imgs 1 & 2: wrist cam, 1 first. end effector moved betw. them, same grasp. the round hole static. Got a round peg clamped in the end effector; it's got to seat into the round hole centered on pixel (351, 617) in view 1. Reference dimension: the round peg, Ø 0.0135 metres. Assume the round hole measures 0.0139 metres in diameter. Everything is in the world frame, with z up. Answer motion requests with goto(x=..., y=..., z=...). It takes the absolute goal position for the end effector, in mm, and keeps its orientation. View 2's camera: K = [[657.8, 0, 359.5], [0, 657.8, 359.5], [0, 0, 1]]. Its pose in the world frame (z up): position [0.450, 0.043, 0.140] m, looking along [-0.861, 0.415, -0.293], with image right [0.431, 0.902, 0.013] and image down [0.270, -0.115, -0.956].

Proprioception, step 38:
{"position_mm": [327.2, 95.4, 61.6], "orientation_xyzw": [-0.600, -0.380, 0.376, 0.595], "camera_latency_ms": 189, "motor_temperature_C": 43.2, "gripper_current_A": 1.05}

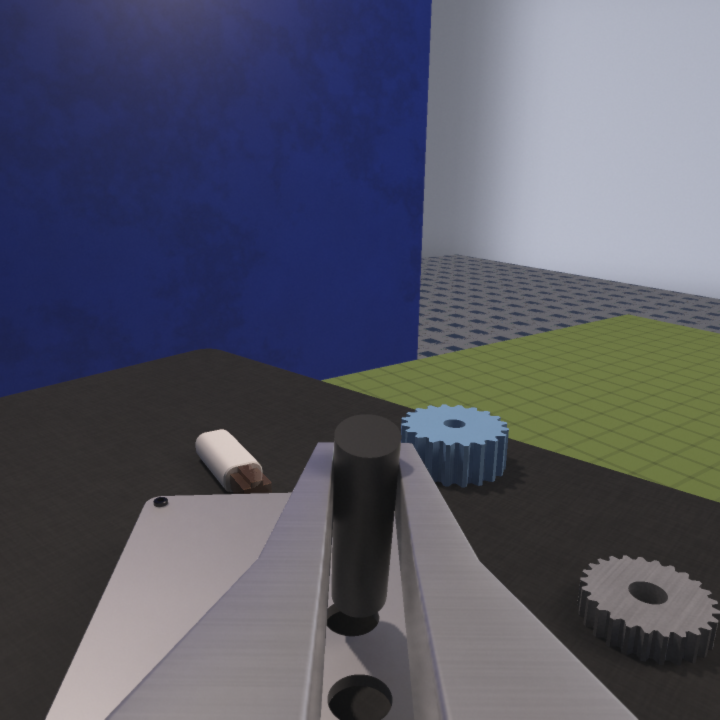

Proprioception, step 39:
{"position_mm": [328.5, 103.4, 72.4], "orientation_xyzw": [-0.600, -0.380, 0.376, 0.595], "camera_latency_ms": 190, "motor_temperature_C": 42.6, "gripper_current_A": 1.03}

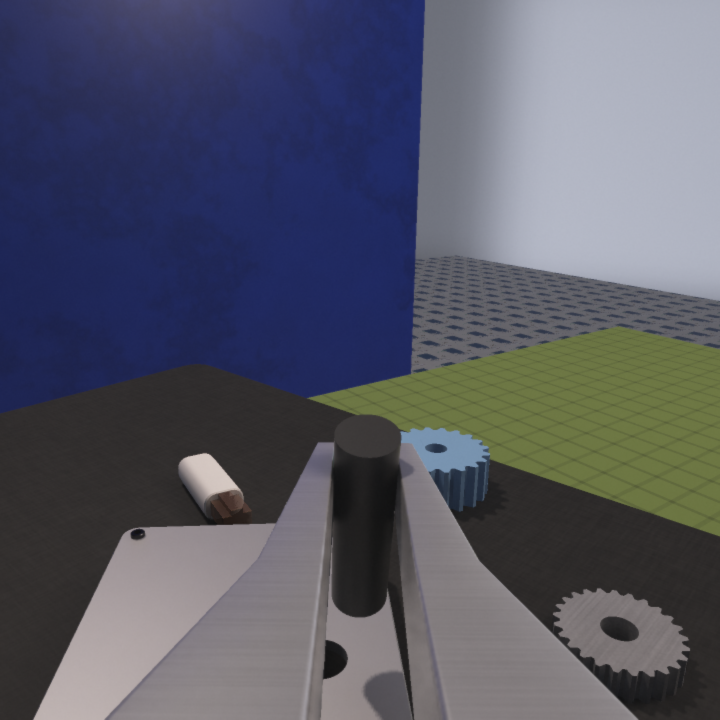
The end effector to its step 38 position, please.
goto(x=327.2, y=95.4, z=61.6)
